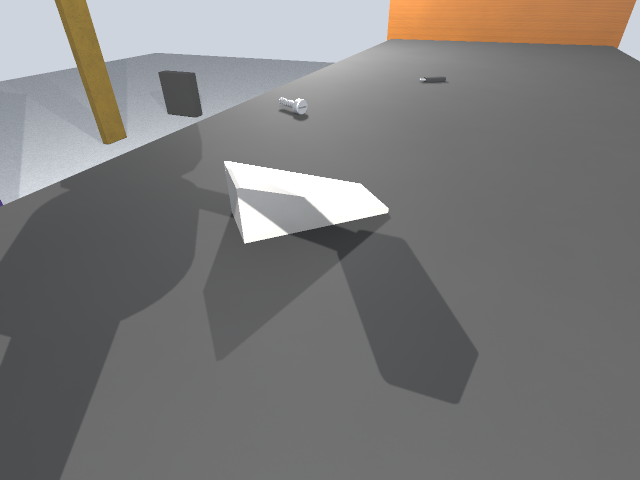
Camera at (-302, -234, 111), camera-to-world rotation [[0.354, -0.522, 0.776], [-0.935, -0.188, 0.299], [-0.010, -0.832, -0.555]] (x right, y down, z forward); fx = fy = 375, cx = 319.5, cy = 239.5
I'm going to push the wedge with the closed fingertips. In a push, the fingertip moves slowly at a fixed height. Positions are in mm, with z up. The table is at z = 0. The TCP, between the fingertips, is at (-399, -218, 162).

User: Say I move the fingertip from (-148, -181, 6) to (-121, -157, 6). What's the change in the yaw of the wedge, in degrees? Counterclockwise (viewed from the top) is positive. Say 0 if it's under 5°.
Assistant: 21
